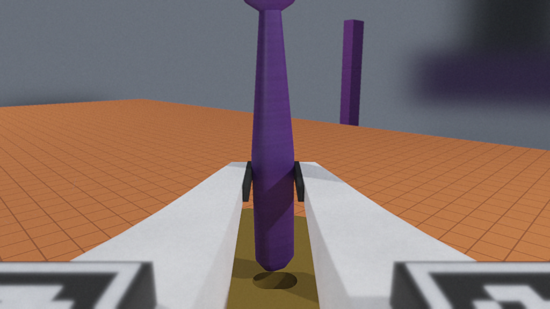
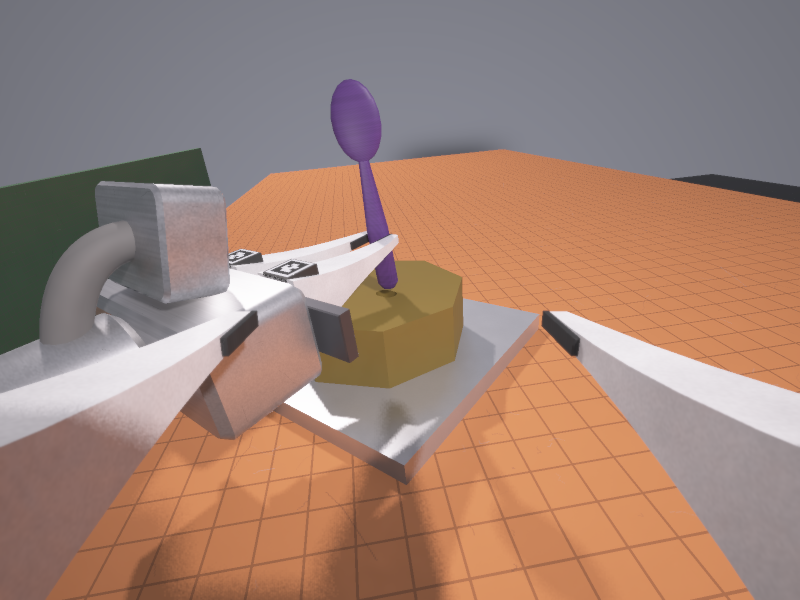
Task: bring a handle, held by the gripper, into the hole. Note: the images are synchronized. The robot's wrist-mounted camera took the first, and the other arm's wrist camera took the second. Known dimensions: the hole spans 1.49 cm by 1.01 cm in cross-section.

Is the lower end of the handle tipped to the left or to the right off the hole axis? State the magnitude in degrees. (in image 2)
right, 5 degrees

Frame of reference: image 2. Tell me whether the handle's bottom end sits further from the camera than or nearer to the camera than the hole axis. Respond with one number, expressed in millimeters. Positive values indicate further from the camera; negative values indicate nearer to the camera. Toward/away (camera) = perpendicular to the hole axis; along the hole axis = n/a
2

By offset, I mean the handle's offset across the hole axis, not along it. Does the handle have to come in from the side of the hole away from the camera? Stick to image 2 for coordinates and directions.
Yes

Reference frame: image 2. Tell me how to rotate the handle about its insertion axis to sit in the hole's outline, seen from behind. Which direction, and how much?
Clockwise, 25 degrees

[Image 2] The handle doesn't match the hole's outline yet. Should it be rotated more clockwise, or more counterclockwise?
It should be rotated more clockwise.

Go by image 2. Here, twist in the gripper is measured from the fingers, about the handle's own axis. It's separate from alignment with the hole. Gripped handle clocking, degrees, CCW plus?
+25°

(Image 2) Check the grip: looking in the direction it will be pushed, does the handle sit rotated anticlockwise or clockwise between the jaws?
It sits rotated anticlockwise between the jaws.

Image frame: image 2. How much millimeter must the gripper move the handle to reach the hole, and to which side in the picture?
2 mm to the left

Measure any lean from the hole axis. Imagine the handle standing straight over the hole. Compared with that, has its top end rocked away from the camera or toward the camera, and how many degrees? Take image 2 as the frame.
Toward the camera, 4 degrees.

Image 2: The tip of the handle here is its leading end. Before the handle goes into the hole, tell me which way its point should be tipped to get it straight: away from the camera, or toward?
Toward

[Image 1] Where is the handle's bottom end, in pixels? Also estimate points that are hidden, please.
(275, 265)

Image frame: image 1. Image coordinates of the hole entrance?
(274, 280)

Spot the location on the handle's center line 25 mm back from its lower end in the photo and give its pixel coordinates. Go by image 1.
(273, 199)

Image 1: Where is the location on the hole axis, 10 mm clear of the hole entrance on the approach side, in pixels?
(274, 252)

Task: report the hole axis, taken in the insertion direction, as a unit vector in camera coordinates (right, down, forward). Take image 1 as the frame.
[0.00, 0.97, 0.22]

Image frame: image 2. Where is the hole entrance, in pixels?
(386, 293)

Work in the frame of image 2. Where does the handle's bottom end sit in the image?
(389, 287)

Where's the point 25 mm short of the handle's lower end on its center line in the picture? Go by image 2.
(382, 252)

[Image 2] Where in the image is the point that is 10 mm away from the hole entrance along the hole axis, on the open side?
(384, 279)

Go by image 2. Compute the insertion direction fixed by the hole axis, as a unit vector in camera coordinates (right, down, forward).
[0.09, 0.91, 0.41]

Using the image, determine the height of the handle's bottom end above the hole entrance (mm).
3 mm

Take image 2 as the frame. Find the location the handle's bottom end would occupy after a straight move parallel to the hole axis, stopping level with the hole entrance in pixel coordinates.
(389, 291)

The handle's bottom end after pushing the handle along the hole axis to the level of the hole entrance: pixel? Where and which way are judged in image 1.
(275, 274)

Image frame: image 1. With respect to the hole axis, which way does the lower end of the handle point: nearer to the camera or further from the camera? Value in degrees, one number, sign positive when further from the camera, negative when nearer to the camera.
6

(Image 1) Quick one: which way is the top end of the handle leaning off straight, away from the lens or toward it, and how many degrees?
Toward the lens, 6°
